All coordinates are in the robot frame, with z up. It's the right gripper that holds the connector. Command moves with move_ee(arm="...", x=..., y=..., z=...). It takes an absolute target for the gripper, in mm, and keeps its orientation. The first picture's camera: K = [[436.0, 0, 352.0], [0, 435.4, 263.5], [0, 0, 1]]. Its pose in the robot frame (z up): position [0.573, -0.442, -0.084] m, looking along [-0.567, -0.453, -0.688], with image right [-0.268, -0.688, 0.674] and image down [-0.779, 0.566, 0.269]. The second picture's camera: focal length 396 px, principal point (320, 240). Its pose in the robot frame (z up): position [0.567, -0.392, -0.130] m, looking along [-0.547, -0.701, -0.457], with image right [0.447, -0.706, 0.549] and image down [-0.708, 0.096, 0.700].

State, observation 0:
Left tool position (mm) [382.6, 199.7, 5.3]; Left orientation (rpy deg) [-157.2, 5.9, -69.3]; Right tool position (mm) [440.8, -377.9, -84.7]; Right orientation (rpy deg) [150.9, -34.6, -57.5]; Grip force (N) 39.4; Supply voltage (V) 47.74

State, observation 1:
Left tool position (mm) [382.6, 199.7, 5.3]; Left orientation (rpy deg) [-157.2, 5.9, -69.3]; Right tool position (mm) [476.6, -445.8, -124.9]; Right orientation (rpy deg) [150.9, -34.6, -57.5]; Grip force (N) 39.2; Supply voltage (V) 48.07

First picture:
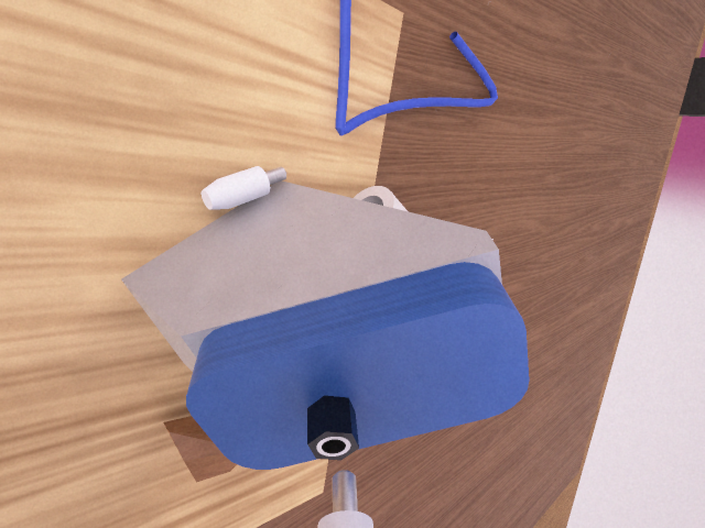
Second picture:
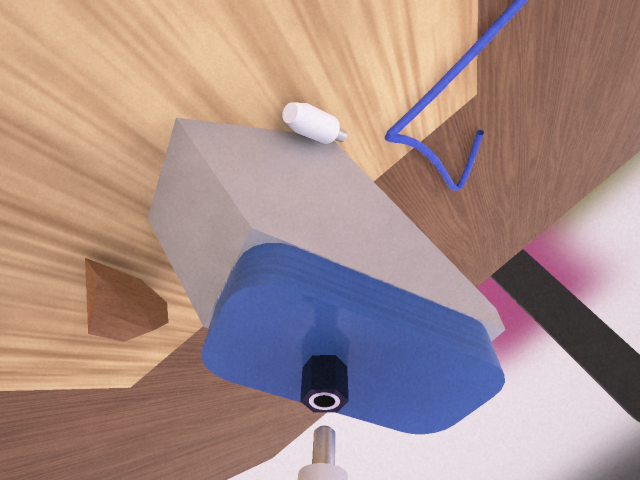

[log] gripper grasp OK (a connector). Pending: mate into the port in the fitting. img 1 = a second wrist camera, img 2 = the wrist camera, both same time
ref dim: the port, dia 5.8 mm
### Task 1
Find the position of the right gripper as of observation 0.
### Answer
[440.8, -377.9, -84.7]

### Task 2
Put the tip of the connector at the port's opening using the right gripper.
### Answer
move_ee(arm="right", x=479.0, y=-448.6, z=-130.6)

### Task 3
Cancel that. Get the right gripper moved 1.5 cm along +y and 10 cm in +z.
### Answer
move_ee(arm="right", x=476.6, y=-430.8, z=-24.9)
